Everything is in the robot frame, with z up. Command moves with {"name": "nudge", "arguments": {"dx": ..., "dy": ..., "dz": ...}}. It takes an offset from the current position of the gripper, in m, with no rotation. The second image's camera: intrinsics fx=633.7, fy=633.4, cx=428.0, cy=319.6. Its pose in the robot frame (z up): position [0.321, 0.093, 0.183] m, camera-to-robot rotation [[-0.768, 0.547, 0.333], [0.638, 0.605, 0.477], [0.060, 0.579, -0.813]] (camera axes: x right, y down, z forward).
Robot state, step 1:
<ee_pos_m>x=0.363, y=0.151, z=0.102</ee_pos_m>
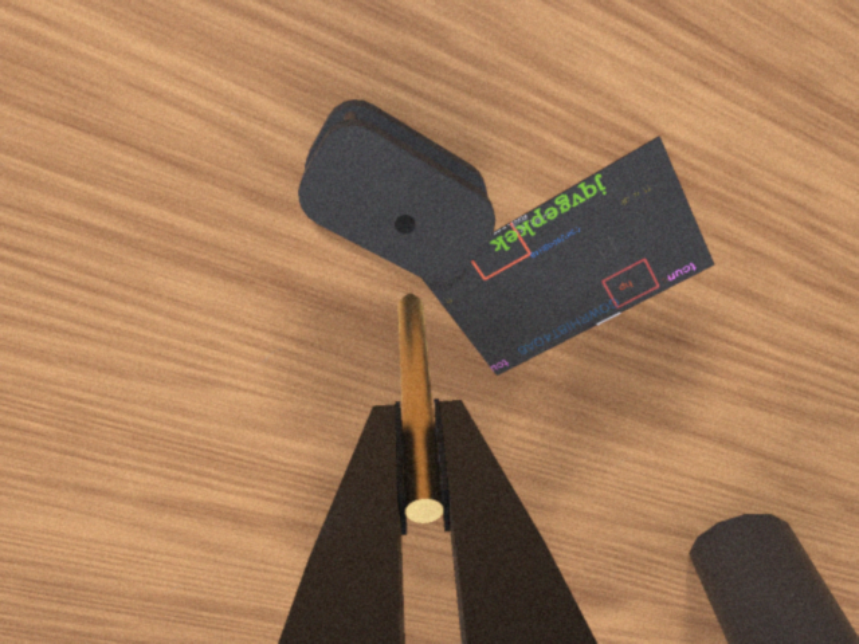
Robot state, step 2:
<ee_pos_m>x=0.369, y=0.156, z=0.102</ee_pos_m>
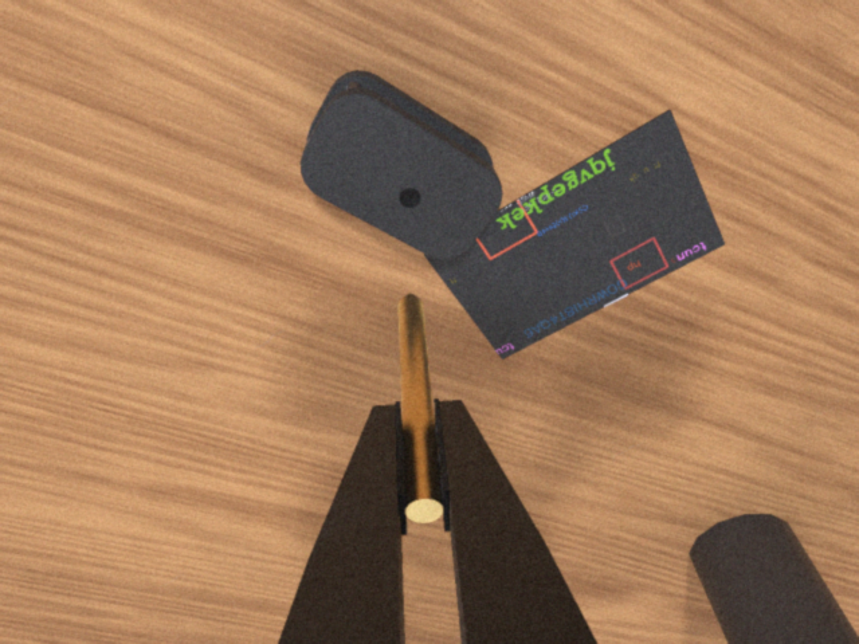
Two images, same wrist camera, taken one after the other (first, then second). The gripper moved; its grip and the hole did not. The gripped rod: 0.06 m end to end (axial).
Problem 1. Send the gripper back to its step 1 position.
{"name": "nudge", "arguments": {"dx": -0.006, "dy": -0.005, "dz": 0.000}}
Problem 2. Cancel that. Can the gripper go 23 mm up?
{"name": "nudge", "arguments": {"dx": 0.000, "dy": 0.000, "dz": 0.023}}
